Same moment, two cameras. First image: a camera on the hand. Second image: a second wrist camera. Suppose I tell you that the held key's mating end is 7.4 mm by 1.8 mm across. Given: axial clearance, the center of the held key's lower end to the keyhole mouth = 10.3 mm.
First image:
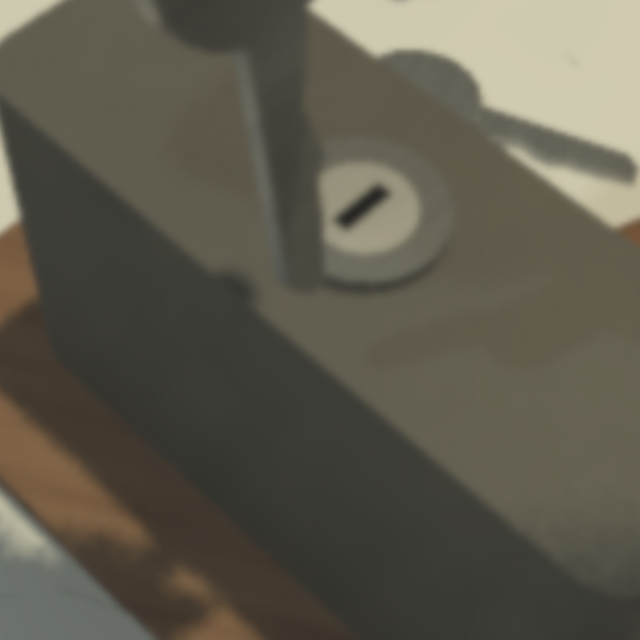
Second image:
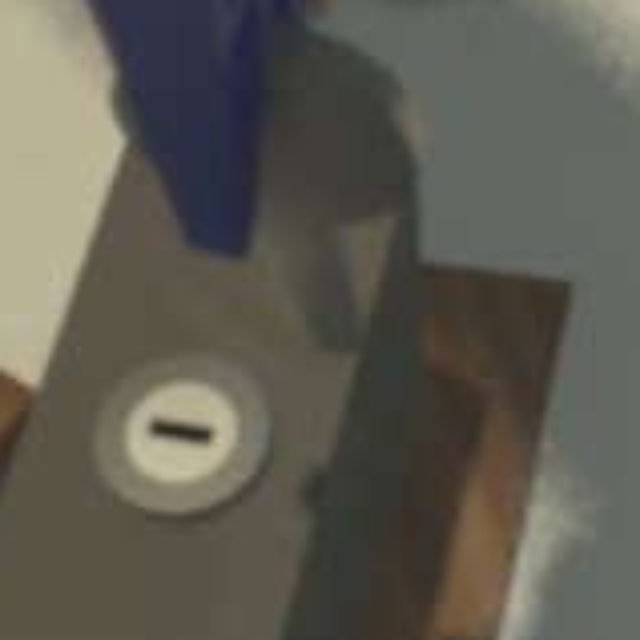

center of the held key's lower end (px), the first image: (311, 284)
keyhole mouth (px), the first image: (362, 207)
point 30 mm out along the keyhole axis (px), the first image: (385, 6)
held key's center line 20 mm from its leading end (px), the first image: (287, 132)
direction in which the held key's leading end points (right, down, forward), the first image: [0.11, 0.60, 0.79]
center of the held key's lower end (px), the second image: (335, 346)
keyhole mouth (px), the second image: (181, 432)
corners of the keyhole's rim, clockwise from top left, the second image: (152, 417), (215, 428), (210, 446), (146, 435)
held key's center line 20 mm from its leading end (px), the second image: (310, 265)
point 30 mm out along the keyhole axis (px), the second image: (119, 279)
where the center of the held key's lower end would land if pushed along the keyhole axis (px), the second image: (342, 394)
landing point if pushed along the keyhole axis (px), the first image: (307, 340)

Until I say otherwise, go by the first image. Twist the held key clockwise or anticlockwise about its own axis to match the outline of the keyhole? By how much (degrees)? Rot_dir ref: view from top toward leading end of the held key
0°

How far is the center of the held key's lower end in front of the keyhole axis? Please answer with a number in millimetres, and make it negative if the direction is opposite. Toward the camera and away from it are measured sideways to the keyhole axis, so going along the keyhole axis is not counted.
19.2

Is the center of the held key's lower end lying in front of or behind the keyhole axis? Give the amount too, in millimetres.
19.2 mm in front

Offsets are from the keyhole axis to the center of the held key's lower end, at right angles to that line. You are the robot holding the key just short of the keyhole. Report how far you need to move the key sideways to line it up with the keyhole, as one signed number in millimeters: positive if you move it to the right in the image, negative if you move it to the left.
+4.7 mm

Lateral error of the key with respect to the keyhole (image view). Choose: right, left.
Left

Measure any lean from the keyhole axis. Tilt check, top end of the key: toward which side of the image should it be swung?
Right

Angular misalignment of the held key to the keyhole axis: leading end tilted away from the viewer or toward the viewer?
toward

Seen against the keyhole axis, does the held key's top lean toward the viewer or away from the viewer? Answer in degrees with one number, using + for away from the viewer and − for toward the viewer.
6
